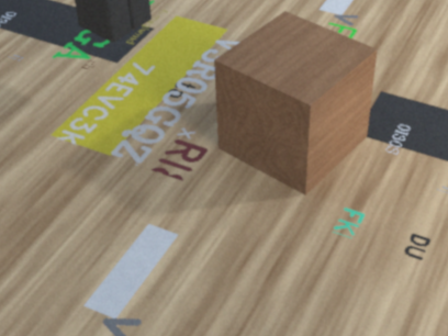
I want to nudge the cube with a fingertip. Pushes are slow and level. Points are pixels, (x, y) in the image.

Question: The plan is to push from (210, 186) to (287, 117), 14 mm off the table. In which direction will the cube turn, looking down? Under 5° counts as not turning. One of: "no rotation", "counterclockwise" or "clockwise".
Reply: no rotation
